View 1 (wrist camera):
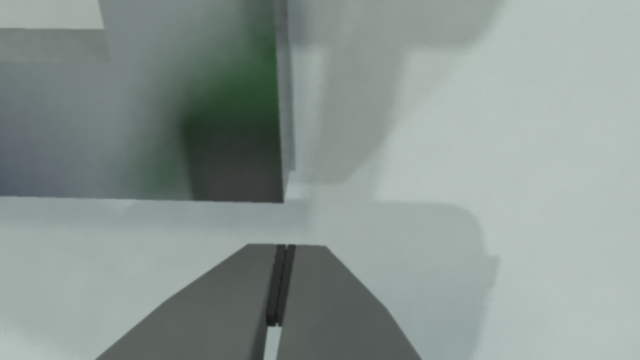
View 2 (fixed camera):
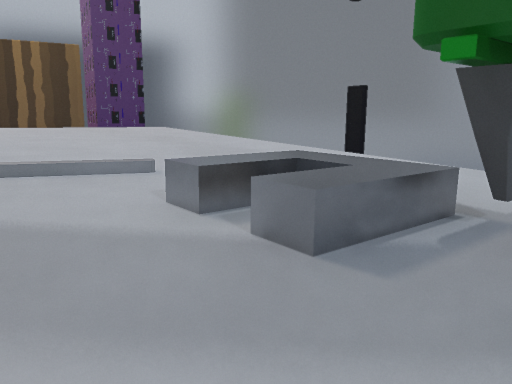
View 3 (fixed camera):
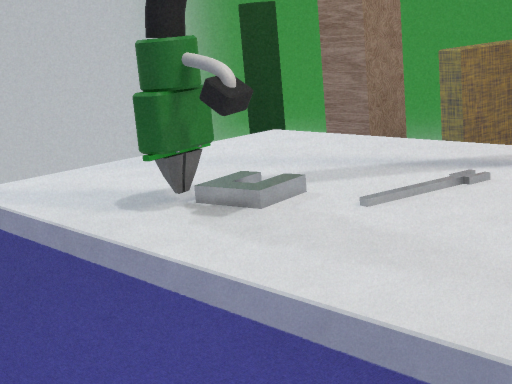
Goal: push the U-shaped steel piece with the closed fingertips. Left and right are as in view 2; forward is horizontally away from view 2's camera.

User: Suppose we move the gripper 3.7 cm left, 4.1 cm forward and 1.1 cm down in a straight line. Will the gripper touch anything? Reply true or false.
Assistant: true
